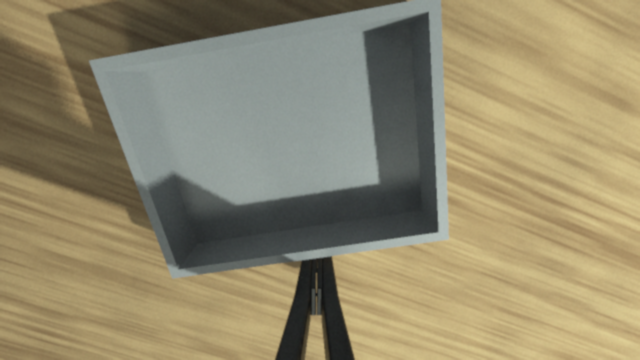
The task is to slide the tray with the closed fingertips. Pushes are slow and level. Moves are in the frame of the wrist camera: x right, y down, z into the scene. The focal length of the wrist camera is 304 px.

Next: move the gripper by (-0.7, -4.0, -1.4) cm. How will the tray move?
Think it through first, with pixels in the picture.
The push goes from (317, 266) to (300, 186).
In the picture, it goes mostly up.
The center of mass is at (290, 148).
The push's line passes through the center of mass.
Pushing up, through the center of mass, slides it with almost no turn.
Answer: It slides along with almost no turn.

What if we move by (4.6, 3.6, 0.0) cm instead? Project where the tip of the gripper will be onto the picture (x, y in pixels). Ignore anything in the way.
(408, 338)

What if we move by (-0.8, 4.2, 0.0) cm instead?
(300, 350)
